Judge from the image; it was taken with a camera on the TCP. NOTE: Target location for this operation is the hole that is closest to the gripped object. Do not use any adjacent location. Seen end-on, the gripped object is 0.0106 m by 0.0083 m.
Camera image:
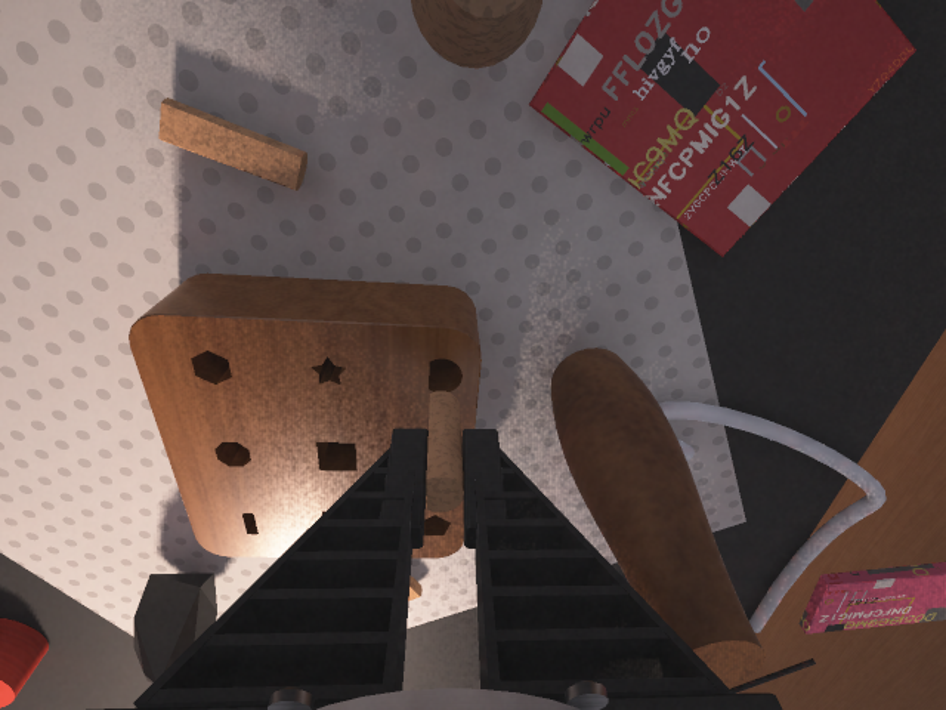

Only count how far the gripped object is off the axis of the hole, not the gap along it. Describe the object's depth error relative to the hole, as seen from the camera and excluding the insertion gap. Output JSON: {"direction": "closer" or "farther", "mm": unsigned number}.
{"direction": "farther", "mm": 5}
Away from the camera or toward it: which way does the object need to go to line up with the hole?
toward
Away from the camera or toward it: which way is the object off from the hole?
away
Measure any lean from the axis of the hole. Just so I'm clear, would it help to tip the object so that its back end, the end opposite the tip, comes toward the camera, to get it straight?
No
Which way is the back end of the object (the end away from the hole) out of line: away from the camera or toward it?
Toward it
